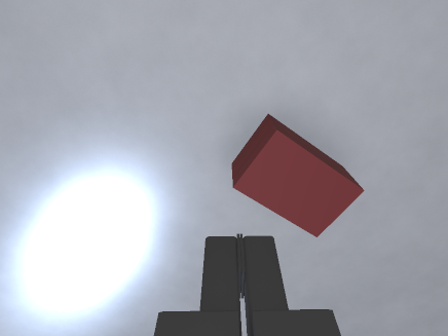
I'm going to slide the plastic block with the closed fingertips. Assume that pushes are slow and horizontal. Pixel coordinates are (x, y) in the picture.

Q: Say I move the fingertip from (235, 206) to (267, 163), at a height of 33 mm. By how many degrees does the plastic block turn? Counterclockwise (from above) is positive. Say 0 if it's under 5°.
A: -33
